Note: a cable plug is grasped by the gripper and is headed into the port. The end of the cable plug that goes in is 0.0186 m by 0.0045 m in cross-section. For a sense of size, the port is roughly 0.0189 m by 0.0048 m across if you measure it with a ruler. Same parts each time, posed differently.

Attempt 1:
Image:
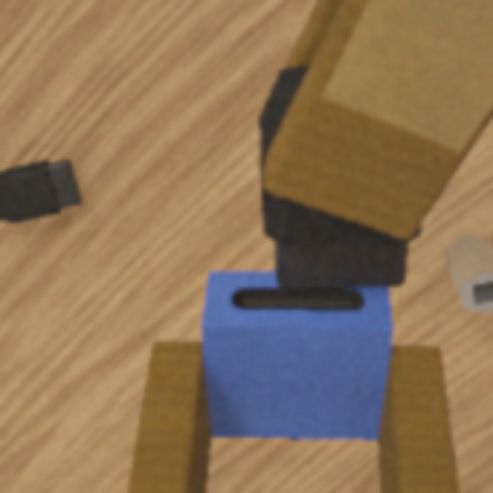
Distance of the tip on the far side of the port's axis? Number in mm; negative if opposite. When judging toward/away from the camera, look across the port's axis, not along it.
4
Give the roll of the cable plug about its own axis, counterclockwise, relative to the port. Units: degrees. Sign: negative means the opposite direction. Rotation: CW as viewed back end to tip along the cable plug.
1.4
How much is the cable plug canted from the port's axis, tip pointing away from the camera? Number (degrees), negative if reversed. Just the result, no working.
-8.2
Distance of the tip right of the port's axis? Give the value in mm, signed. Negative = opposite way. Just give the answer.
6
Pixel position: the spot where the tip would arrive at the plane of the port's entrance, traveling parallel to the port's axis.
(340, 283)

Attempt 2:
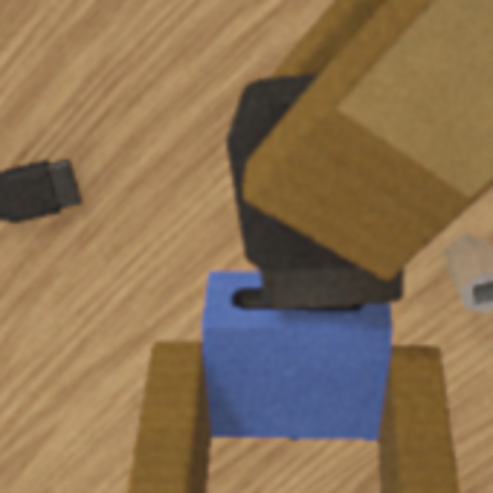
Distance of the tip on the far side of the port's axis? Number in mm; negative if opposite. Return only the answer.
-4
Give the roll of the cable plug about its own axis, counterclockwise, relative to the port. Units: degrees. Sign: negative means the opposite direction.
0.0
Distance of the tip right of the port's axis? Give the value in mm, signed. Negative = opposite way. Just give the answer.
5
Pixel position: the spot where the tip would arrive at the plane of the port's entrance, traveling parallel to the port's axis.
(332, 322)

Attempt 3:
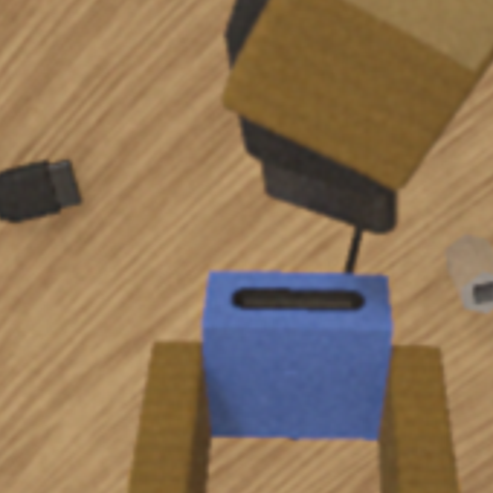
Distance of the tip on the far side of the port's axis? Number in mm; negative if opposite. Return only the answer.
0
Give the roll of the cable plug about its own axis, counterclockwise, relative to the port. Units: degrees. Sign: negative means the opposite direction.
-30.5
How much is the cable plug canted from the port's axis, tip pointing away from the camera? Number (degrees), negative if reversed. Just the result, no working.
8.7
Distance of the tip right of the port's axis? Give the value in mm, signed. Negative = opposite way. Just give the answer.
4
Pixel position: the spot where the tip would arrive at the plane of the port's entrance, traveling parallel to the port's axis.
(324, 298)

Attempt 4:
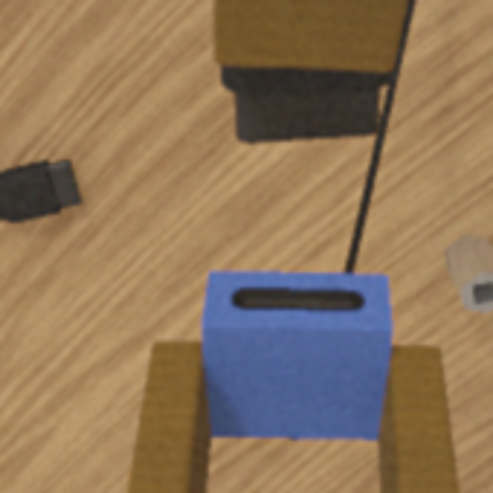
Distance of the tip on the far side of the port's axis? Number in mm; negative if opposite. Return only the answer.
9
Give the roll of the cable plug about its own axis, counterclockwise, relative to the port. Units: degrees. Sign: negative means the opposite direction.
8.8
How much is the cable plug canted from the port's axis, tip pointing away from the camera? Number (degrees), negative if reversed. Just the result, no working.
0.7
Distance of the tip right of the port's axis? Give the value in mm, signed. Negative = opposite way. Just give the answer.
1
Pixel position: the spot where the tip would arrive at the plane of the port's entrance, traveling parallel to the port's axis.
(303, 257)

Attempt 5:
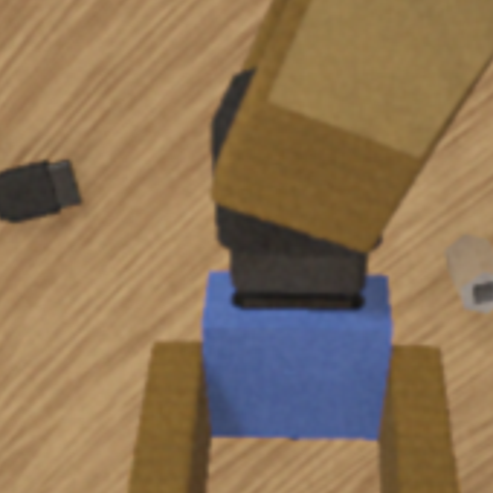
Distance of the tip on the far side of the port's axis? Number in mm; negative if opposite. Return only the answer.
0
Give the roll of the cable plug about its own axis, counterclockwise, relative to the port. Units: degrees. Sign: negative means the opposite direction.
0.0
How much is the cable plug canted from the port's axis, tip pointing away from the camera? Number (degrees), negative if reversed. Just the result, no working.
0.0
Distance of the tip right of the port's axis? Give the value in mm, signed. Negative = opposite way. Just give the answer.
0
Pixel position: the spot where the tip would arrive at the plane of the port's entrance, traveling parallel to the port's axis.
(297, 299)

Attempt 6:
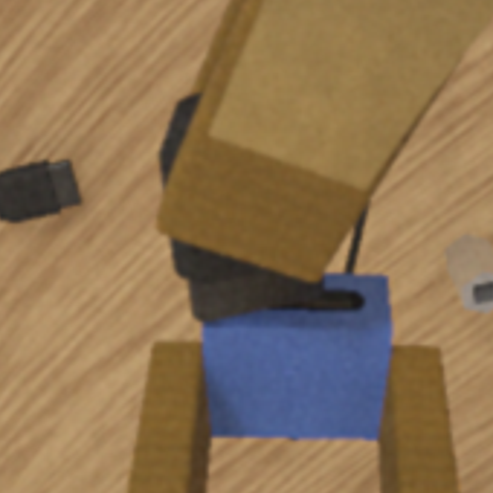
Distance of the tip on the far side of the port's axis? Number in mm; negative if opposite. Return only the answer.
-2
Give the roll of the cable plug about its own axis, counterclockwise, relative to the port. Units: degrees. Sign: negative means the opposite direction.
18.1
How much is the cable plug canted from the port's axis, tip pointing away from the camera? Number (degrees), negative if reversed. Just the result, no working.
-1.8
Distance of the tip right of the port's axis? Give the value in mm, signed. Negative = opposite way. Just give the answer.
-5
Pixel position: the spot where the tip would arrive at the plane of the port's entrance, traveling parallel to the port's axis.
(258, 309)

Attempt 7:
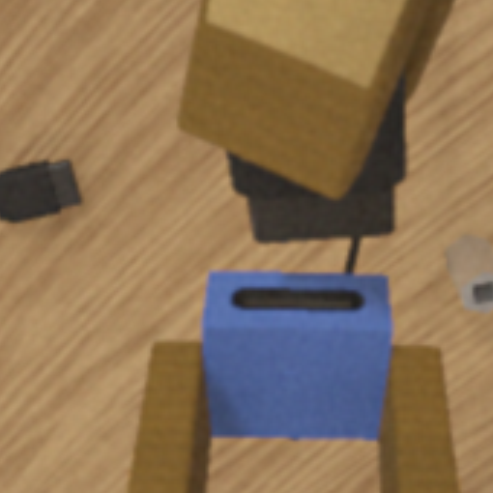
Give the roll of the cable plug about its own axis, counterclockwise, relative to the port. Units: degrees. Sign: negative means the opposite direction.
0.1
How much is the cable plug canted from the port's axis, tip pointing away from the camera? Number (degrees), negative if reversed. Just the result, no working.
-2.3
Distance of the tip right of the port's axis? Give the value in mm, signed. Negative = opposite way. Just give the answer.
3
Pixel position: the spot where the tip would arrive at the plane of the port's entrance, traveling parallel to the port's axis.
(320, 299)

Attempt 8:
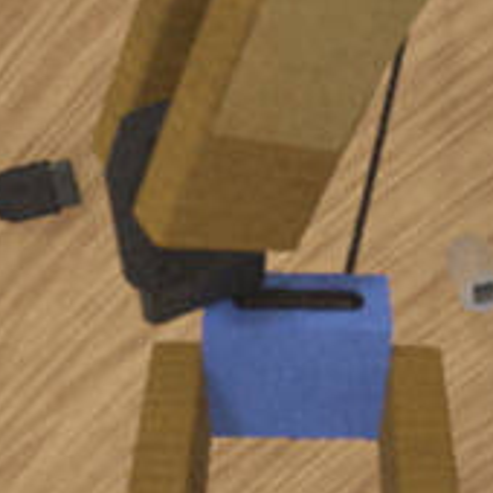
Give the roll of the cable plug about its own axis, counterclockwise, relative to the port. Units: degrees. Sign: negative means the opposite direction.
29.6
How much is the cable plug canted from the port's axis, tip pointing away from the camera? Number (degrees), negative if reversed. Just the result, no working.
3.3
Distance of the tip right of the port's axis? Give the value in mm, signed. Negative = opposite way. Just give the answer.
-13
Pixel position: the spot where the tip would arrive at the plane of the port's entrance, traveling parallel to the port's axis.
(205, 299)
